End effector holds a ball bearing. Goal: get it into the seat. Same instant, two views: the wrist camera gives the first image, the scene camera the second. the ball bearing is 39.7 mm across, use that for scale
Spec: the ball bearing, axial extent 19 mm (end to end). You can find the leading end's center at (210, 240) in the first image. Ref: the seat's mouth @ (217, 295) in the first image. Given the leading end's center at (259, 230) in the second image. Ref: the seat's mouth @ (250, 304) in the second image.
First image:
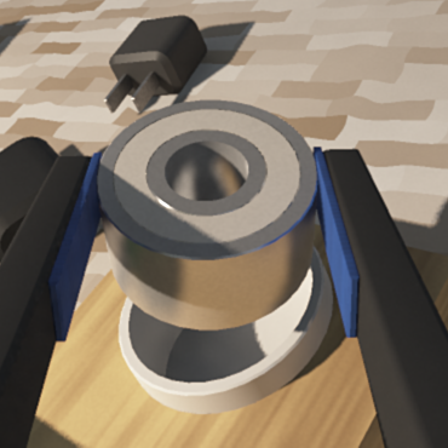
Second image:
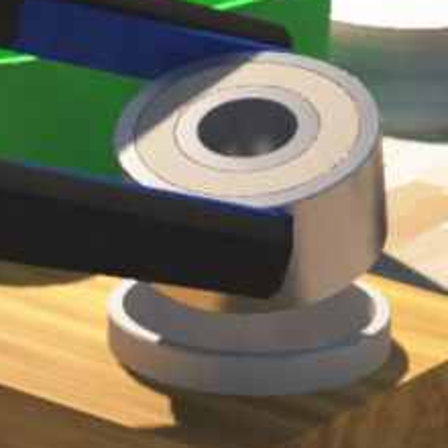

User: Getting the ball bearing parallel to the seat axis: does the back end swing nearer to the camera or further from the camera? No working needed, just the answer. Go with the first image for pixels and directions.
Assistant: Further

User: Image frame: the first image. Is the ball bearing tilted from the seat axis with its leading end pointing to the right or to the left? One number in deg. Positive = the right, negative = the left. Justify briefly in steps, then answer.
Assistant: Leading end at (210, 240)
10 mm back along its center line: (208, 205)
If it were straight, that would be at (191, 204)
The difference has a component of 14.2 px to the right
At about 5.33 px/mm, that's 14.2 / 5.33 = 2.7 mm
Its back end leans asin(2.7 / 10) = 16° that way, so its leading end points to the left
Final answer: -16

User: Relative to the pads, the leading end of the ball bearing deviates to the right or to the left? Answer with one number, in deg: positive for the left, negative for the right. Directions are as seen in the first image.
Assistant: 0

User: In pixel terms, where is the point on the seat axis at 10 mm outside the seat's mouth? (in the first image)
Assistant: (199, 262)

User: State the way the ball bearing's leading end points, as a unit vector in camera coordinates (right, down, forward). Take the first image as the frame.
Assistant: [0.05, 0.78, 0.63]

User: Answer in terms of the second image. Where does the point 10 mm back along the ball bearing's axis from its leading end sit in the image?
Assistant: (253, 178)

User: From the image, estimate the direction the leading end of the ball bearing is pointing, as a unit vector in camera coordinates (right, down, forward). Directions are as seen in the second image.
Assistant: [0.01, 0.72, 0.69]

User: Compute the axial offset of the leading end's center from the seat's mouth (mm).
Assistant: 13.7 mm

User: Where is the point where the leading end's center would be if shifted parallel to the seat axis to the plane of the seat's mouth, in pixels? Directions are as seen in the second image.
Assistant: (257, 313)

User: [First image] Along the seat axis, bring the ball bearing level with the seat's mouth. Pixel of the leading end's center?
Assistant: (234, 286)
